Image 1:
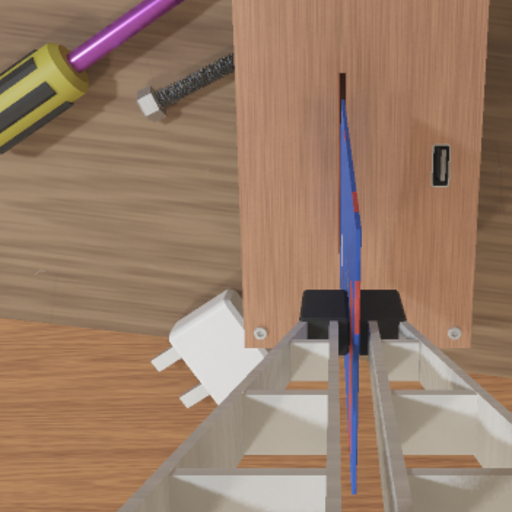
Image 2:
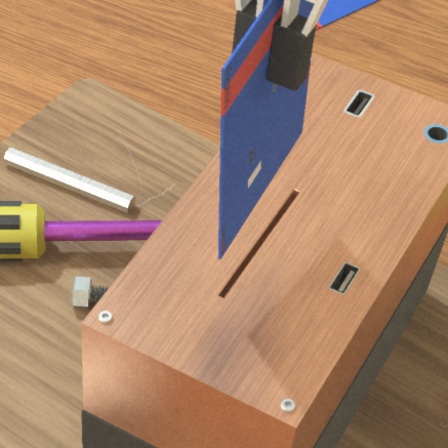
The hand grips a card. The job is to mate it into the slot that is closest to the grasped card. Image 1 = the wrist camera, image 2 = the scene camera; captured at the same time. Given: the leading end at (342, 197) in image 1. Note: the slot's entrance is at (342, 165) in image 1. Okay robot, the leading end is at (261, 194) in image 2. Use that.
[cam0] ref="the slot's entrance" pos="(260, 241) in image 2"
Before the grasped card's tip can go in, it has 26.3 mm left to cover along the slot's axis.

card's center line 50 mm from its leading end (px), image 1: (348, 279)
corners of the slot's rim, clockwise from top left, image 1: (339, 74), (345, 74), (345, 251), (338, 251)
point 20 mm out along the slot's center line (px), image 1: (343, 175)
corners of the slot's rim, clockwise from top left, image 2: (293, 189), (299, 192), (224, 296), (218, 294)
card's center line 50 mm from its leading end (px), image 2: (269, 88)
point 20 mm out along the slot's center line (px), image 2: (267, 198)
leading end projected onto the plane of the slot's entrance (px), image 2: (252, 250)
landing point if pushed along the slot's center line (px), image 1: (341, 182)
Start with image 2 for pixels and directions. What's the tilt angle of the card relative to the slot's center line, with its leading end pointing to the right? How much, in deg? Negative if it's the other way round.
3
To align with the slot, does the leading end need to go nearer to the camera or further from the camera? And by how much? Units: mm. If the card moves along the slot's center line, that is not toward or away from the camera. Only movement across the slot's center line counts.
further, 4.7 mm
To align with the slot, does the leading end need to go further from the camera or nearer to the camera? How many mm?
further, 4.7 mm
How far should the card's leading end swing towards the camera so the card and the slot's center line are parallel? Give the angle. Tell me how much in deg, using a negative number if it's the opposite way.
10
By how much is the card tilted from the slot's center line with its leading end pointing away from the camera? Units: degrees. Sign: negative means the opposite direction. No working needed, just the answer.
10
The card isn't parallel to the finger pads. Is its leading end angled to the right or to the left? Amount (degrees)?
left, 1°
